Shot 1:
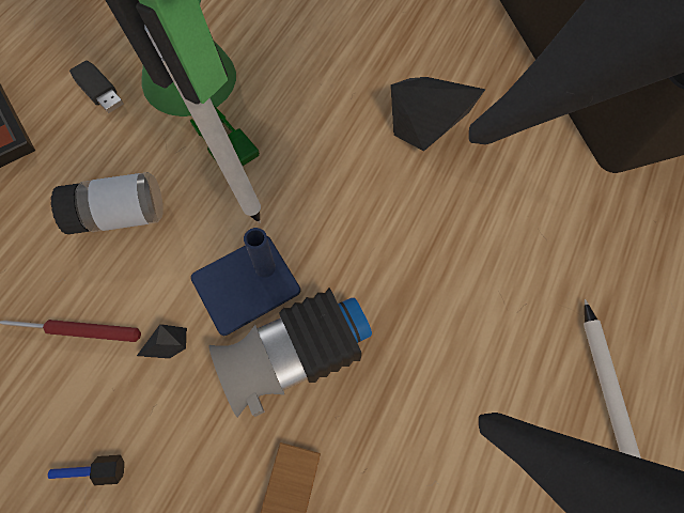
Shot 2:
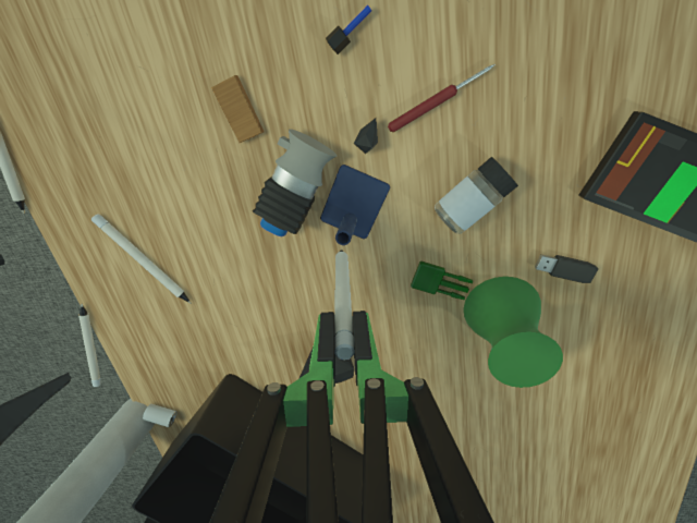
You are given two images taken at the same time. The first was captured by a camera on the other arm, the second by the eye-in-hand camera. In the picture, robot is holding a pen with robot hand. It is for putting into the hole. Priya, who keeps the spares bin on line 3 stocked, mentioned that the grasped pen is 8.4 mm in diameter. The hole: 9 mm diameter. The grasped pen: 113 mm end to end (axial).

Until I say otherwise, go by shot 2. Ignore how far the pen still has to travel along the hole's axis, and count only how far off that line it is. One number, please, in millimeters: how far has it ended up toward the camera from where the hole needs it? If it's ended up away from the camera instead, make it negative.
-5 mm

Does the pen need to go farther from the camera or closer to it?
Closer to the camera, by 5 mm.

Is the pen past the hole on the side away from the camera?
Yes

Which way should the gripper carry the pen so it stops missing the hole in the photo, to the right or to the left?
It should carry it to the left.

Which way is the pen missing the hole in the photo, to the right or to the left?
It's missing it to the right.

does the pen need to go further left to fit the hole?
yes

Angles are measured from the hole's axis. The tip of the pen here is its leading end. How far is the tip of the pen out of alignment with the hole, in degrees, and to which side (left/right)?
8 degrees, left

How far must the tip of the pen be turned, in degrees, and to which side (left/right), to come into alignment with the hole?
8 degrees, right

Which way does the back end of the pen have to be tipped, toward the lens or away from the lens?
Away from the lens
